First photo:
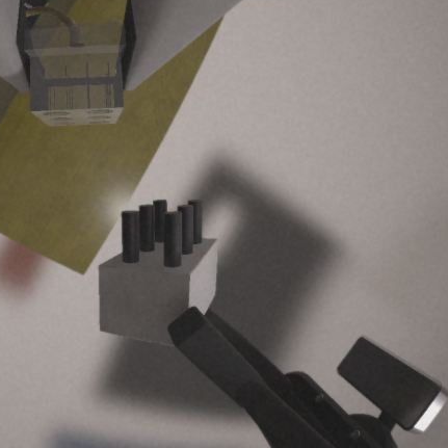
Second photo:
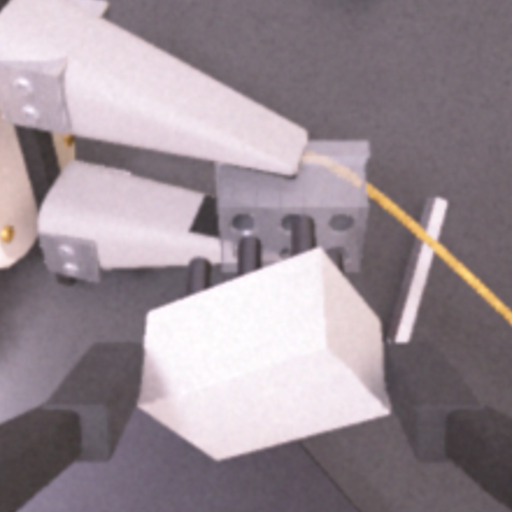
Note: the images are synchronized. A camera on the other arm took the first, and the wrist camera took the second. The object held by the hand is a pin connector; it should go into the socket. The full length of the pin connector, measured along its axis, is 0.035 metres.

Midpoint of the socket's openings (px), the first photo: (79, 118)
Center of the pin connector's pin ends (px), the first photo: (165, 205)
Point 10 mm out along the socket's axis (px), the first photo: (81, 150)
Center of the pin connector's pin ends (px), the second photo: (265, 260)
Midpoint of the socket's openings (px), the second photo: (291, 241)
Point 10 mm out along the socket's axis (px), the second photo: (292, 271)
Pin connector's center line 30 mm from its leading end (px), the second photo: (264, 388)
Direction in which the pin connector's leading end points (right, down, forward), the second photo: [0.00, -0.79, 0.62]
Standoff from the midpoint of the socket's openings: 27.4 mm
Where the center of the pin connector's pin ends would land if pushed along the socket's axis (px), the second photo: (265, 169)
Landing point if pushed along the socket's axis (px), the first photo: (161, 112)

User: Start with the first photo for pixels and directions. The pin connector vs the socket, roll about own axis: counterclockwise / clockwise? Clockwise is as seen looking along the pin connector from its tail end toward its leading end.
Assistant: Counterclockwise

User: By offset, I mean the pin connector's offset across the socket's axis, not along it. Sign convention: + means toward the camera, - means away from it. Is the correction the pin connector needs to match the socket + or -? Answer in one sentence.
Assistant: The correction is -.

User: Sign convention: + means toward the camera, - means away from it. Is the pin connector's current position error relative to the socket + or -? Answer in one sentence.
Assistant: The error is +.

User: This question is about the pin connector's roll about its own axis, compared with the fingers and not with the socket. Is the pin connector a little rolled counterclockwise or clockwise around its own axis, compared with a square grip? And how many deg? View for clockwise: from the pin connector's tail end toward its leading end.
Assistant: Counterclockwise, 31°

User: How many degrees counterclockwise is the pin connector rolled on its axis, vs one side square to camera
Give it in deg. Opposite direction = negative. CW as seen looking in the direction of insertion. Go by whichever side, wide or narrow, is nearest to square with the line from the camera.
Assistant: 19

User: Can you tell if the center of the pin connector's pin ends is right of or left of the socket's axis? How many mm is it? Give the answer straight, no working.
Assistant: Right, 24.9 mm
